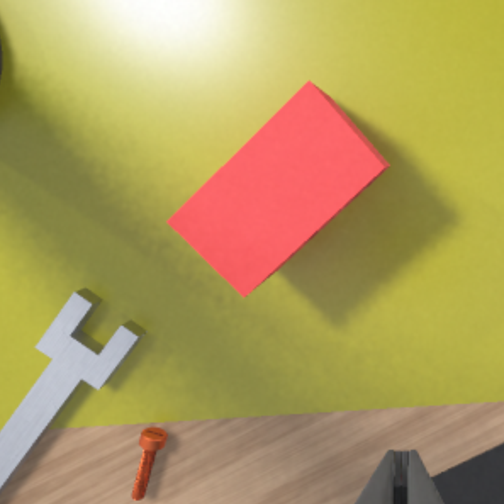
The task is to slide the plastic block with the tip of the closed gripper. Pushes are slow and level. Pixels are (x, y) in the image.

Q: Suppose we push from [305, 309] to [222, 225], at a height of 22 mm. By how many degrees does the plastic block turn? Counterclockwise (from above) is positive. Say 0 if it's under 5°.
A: -47
